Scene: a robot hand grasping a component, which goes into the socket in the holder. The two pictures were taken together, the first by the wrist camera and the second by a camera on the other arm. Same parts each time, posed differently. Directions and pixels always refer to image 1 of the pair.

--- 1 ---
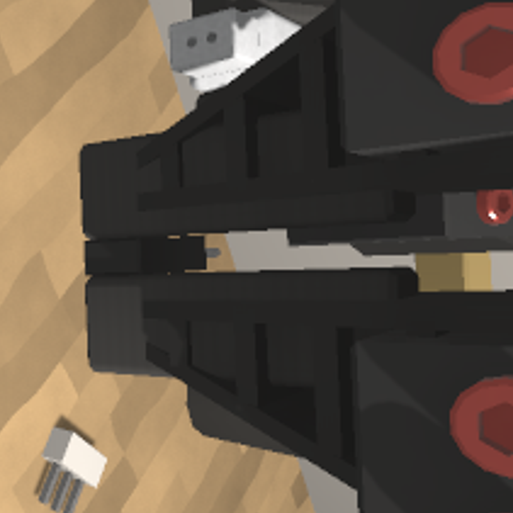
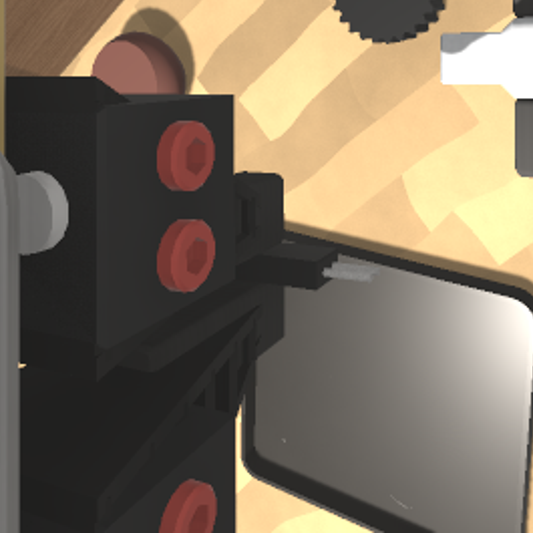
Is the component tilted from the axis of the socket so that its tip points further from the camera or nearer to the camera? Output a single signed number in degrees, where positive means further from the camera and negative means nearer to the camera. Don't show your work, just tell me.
0
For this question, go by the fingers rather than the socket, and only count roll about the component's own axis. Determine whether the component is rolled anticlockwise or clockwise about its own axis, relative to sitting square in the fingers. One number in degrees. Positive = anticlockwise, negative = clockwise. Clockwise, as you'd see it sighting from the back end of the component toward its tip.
0

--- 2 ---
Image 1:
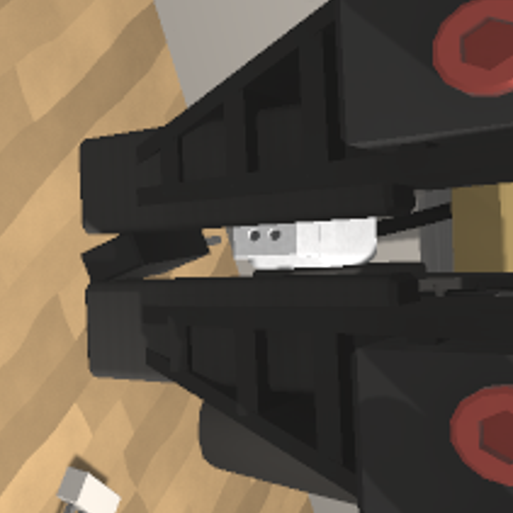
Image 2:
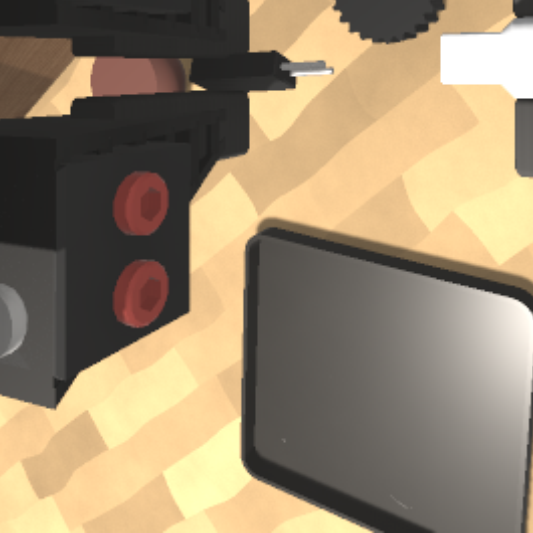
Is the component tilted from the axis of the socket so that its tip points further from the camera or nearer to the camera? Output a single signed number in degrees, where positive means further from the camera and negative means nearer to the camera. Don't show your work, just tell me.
-1
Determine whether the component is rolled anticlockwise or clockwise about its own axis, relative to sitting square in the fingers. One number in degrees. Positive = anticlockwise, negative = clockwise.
19

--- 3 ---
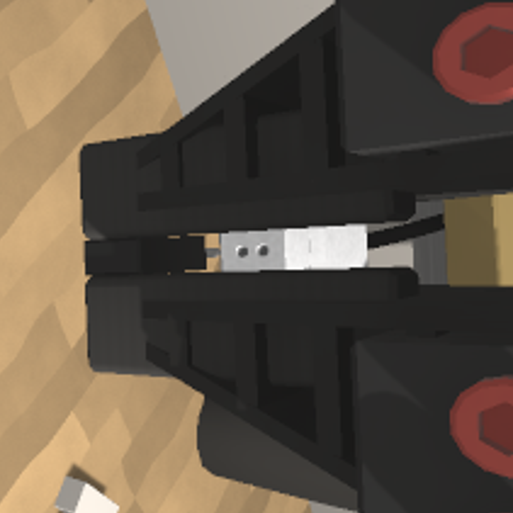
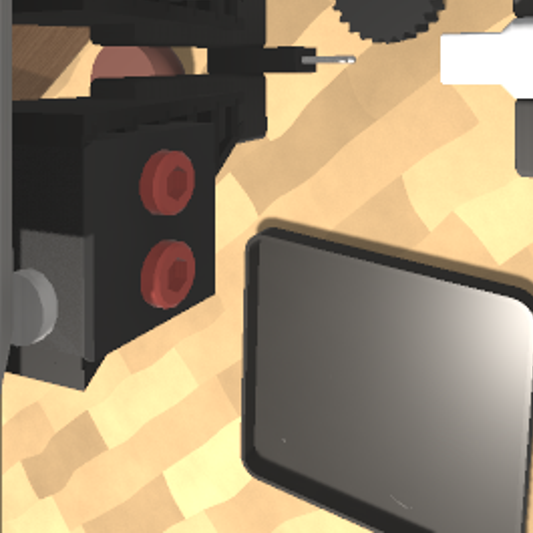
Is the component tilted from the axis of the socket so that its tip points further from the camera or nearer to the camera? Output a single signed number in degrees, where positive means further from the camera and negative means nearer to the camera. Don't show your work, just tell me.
0
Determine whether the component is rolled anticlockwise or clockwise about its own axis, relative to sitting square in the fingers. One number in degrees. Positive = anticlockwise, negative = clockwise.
0

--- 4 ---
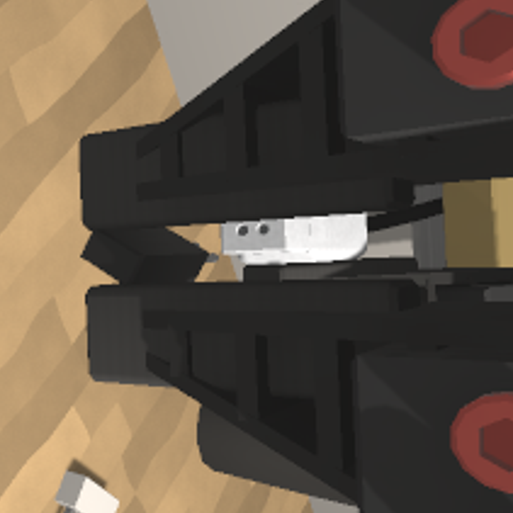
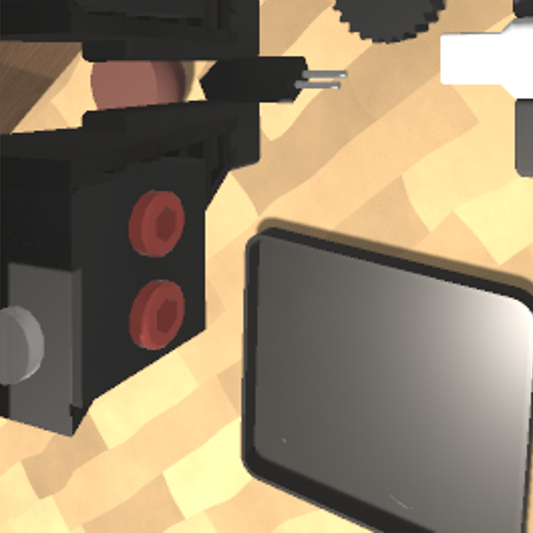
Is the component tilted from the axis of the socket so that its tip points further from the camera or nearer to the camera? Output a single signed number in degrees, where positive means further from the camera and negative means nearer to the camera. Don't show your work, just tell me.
0
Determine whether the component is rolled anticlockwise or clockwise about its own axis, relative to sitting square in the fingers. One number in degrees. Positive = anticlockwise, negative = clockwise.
-32

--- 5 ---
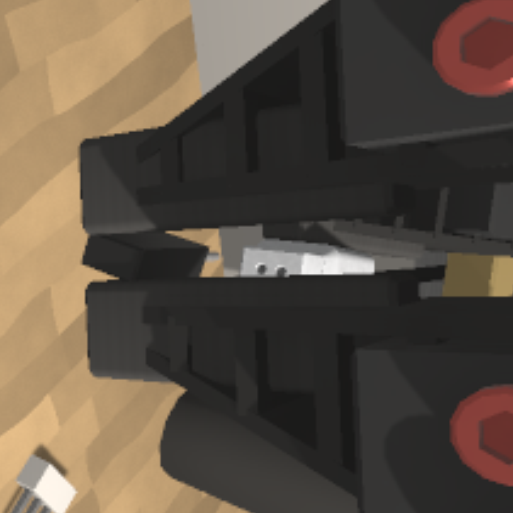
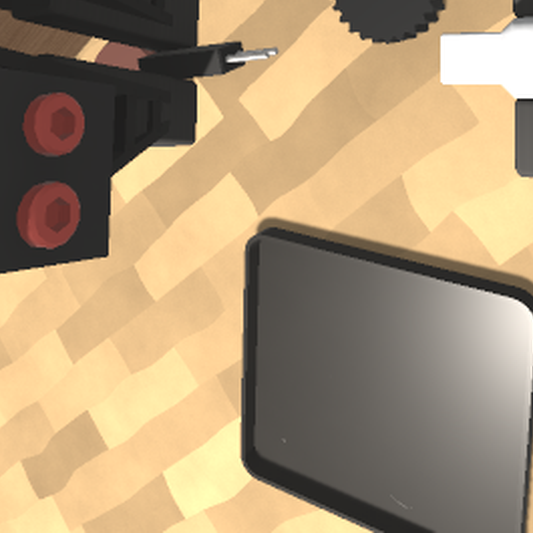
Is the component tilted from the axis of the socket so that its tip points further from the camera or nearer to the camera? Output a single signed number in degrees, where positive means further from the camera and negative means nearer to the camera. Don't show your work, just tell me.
0
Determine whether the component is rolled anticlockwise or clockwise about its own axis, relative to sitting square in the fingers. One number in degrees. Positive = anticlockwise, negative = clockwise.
-21
